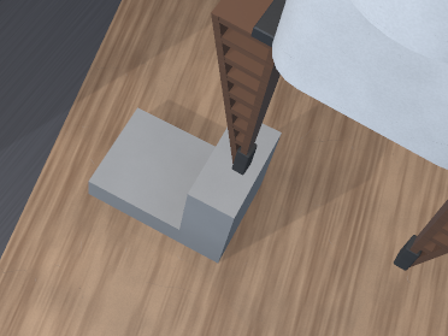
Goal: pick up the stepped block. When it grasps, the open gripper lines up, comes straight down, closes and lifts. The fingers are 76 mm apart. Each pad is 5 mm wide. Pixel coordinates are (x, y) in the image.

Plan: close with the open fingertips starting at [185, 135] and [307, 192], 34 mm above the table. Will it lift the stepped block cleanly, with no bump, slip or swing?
Yes.
